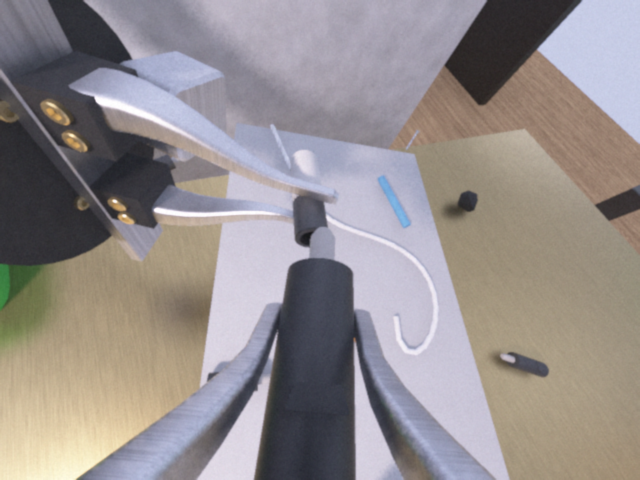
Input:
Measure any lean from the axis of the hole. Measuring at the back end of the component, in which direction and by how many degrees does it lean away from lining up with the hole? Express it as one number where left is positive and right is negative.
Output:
+9.9°

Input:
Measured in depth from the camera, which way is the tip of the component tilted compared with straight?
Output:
Away from the camera

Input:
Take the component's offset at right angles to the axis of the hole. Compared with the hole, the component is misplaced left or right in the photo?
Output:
Right

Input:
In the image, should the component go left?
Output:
Yes

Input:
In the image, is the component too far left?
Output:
No

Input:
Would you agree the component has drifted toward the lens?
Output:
Yes
